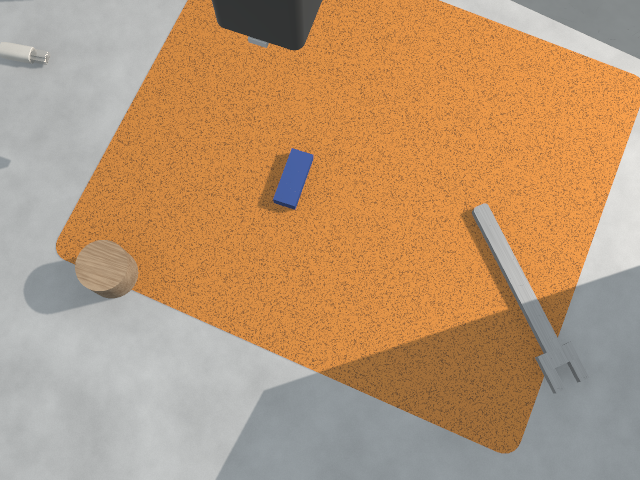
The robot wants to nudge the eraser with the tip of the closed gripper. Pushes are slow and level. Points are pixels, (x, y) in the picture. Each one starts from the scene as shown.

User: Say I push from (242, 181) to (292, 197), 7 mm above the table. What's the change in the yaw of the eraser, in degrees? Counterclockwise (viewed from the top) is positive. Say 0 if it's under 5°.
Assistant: 41

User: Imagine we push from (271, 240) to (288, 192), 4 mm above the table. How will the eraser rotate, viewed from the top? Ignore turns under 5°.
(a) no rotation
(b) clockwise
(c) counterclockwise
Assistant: a

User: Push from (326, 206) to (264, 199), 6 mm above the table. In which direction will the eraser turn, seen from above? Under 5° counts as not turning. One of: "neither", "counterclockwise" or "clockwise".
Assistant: clockwise

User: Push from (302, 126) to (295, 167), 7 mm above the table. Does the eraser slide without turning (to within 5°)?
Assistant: Yes

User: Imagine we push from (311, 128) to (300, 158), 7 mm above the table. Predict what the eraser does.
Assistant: It slides along with almost no turn.

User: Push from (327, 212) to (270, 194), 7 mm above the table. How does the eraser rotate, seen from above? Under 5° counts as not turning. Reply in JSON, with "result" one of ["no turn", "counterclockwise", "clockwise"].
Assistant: {"result": "clockwise"}

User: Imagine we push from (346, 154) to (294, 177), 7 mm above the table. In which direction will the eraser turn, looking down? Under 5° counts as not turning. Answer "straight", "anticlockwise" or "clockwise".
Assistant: anticlockwise

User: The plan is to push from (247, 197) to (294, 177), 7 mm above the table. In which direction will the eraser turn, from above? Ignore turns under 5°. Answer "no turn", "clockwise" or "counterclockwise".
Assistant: counterclockwise

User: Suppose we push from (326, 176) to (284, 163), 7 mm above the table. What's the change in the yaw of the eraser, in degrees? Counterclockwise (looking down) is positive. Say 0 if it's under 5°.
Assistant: 53

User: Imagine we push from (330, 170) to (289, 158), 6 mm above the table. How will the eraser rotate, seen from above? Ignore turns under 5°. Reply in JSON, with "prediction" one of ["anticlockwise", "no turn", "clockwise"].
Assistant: {"prediction": "anticlockwise"}
